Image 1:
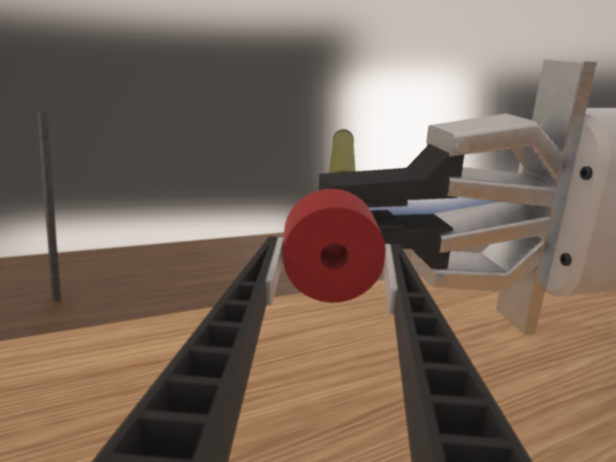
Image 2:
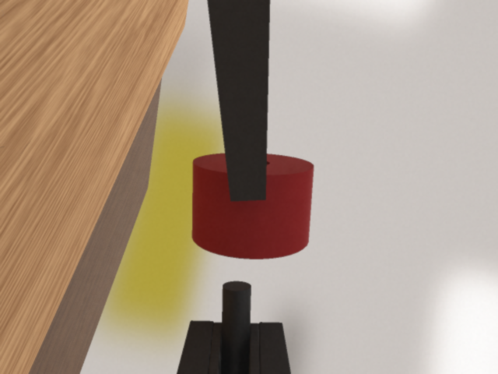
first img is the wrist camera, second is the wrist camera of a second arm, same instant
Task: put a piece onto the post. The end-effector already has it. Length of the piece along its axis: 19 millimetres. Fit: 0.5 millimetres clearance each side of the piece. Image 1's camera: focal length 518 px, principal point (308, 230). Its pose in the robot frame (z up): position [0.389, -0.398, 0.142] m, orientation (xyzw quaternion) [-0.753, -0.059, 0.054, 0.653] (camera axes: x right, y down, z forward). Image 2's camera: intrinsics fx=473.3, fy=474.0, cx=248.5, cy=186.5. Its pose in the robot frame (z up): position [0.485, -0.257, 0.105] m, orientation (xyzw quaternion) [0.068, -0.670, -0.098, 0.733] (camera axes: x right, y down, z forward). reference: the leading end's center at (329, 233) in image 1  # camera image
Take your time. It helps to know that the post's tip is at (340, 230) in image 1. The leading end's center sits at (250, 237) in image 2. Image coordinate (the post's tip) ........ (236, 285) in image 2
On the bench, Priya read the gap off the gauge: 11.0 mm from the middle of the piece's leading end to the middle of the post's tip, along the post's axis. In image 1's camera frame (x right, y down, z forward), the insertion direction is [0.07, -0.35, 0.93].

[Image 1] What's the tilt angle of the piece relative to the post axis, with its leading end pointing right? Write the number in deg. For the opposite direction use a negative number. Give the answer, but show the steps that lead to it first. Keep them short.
Leading end at (329, 233)
10 mm back along its center line: (332, 245)
If it were straight, that would be at (328, 245)
The difference has a component of 3.3 px right
At about 3.46 px/mm, that's 3.3 / 3.46 = 1.0 mm
Its back end leans asin(1.0 / 10) = 6° that way, so its leading end points left
Final answer: -6
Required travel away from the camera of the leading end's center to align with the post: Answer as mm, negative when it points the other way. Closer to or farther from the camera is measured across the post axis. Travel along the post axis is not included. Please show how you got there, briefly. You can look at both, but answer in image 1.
Image 1: leading end at (329, 233), post at (340, 230)
Image 2: leading end at (250, 237), post at (236, 285)
Let g be the gap along the axis, d the offset away from image 1's camera, and s the offset to the right in image 1
s ≈ -3.3 mm
In image 1 it looks 1.0 mm out along the axis: 0.35 g + 0.94 d + 0.03 s = 1.0
In image 2 it looks 11.5 mm out along the axis: 0.94 g - 0.34 s = 11.5
Solving: g = 11.0 mm, d = -2.9 mm
Final answer: 2.9
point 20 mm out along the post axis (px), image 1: (339, 254)
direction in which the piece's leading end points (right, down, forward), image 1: [-0.03, -0.34, 0.94]
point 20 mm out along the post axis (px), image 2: (238, 203)
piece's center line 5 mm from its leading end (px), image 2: (251, 218)
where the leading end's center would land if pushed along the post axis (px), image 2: (249, 281)
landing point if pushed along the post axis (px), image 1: (330, 221)
